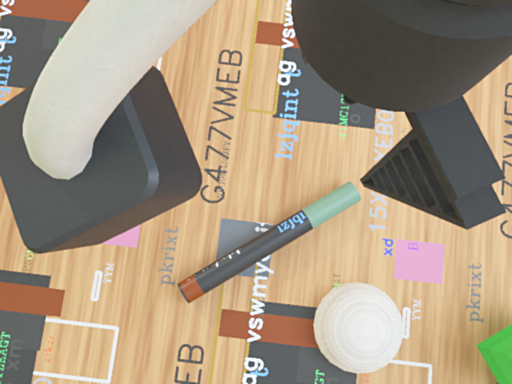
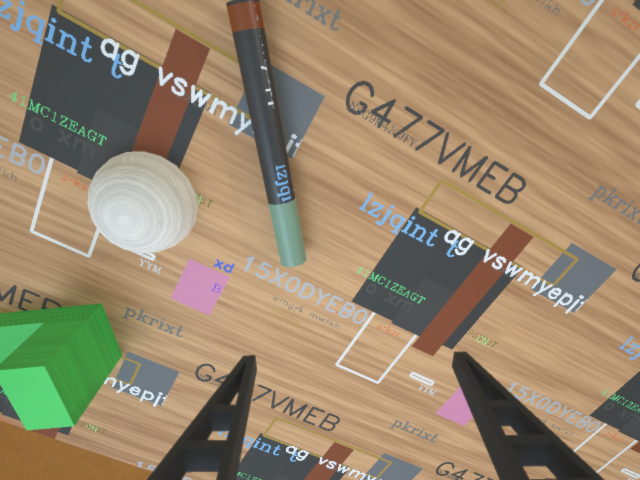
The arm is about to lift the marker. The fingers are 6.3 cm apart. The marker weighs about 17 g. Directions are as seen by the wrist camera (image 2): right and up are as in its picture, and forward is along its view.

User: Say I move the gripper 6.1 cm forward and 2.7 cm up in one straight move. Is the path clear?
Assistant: Yes
